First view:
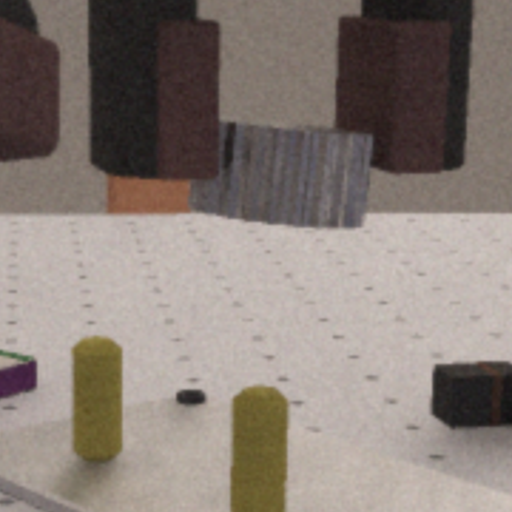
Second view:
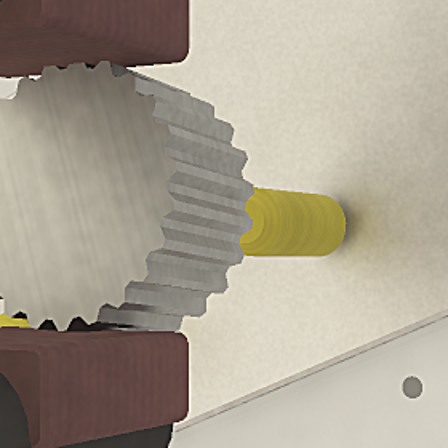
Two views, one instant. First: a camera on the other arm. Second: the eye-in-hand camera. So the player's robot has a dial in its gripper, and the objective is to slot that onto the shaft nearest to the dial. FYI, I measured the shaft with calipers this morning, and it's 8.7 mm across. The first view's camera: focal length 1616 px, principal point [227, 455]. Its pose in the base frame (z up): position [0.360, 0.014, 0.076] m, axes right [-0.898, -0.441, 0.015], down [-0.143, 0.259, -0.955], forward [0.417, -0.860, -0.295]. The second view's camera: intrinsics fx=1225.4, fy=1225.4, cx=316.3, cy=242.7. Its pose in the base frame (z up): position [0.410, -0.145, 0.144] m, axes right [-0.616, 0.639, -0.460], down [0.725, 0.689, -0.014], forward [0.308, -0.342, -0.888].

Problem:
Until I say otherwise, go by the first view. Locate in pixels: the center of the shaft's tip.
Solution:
[260, 390]
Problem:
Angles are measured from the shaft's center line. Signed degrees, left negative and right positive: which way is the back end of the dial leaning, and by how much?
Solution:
+5.1°
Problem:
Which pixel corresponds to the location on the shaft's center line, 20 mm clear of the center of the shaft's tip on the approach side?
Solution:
[263, 261]
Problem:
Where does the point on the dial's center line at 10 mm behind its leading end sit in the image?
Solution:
[283, 147]
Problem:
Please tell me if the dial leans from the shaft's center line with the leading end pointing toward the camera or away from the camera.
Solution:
toward
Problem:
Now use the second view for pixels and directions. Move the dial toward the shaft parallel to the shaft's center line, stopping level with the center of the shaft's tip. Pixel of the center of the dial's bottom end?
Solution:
[277, 220]
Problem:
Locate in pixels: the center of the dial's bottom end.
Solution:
[146, 212]
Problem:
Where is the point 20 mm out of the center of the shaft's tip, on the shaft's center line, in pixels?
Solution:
[152, 216]
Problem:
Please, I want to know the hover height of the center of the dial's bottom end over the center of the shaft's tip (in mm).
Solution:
27.6 mm
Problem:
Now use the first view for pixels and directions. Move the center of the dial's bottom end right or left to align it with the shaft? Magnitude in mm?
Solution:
left, 1.6 mm
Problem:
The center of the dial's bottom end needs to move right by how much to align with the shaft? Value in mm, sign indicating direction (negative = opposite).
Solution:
-1.6
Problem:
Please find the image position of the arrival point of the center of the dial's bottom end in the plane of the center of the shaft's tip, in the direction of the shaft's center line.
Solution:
[271, 397]
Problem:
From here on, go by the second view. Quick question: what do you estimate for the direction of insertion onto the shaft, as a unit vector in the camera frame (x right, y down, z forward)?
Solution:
[0.46, 0.01, 0.89]
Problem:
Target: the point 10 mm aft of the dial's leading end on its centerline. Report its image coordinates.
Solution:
[84, 197]
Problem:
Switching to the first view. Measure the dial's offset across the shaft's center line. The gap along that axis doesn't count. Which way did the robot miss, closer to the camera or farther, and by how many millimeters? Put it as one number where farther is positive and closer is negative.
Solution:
-4.3 mm
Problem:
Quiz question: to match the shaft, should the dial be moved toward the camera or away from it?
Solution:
Away from it
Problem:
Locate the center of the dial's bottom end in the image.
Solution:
[275, 216]
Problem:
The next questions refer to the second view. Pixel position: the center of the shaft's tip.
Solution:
[244, 221]
